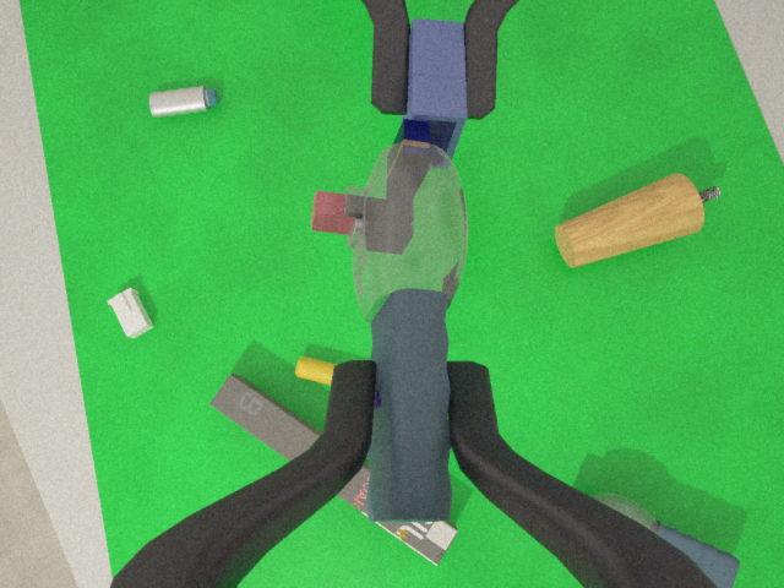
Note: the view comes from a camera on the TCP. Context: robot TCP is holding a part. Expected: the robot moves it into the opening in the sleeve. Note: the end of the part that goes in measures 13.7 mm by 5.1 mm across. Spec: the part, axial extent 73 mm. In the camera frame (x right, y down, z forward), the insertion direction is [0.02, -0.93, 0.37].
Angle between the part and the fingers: 37.8°

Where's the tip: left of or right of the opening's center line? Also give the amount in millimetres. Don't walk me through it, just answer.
Left, 5.1 mm
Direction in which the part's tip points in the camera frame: [0.02, -0.93, 0.37]
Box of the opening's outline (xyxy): [410, 119, 456, 165]

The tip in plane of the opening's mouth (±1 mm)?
Yes
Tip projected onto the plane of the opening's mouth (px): [407, 138]
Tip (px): [407, 139]
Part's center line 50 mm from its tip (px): [406, 382]

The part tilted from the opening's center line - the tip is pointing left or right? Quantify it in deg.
0.0°

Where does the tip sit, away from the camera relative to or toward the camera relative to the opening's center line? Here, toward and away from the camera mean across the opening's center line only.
Toward

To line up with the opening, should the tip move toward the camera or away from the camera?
Away

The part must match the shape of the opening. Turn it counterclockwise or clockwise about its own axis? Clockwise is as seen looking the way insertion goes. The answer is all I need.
Counterclockwise

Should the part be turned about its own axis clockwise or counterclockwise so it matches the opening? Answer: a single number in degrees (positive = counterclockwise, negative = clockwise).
7.3
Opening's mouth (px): [432, 143]
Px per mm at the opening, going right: 4.9

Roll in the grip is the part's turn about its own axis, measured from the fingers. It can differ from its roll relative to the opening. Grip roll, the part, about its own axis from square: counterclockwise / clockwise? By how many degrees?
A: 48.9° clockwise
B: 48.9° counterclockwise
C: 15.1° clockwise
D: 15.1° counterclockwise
C

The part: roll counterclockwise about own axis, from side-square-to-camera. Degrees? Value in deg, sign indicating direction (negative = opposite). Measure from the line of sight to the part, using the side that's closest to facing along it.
-14.8
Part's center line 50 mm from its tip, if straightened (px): [406, 382]
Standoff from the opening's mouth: 0.1 mm
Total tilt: 0.0°
